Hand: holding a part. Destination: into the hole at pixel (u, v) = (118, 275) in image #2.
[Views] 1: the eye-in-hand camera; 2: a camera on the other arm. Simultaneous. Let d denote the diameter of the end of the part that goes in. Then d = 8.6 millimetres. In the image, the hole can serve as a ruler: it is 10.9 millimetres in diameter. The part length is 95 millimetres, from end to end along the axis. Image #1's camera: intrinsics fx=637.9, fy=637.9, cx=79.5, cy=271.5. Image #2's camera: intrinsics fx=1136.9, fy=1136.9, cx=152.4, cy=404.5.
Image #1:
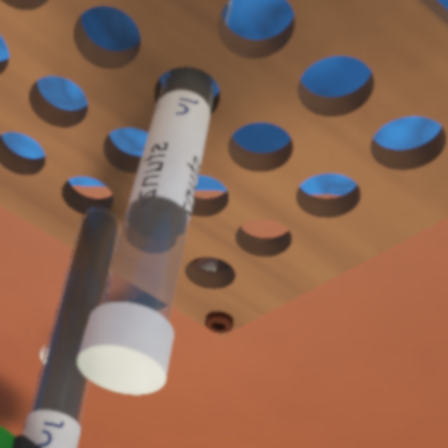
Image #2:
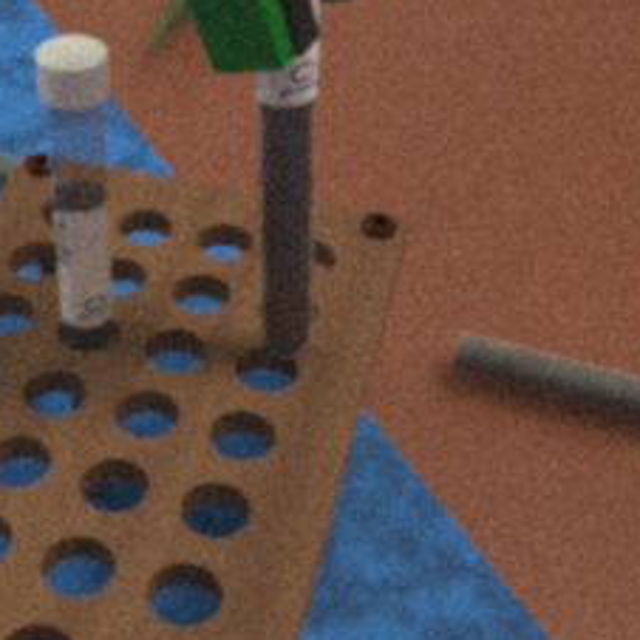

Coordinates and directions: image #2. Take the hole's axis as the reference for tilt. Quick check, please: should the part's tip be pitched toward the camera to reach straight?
No

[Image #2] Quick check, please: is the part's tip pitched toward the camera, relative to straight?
Yes

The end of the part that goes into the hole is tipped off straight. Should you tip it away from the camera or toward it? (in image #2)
away

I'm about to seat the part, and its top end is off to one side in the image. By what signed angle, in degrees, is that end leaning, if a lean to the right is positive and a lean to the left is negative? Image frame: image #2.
-5°

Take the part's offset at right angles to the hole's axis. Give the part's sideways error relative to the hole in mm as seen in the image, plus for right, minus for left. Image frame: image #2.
+30 mm

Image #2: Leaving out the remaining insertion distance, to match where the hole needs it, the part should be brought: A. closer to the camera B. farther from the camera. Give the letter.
B
